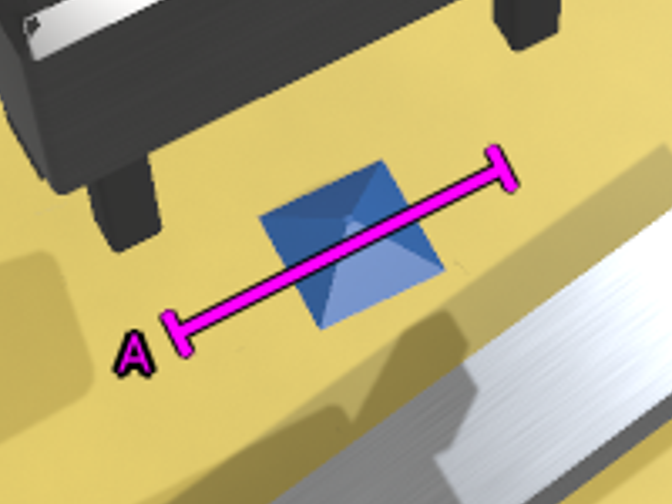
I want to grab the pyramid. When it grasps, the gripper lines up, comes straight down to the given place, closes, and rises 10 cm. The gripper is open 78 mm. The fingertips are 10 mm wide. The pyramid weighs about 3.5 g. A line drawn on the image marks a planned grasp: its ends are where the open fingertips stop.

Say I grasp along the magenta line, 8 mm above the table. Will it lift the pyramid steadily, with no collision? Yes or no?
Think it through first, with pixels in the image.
Open fingertips: (177, 333) and (501, 168)
Way in: clear.
The fingers overlap it by 4 mm from their tips.
They meet a corner or a slope.
That's too steep for friction to hold.
Answer: No
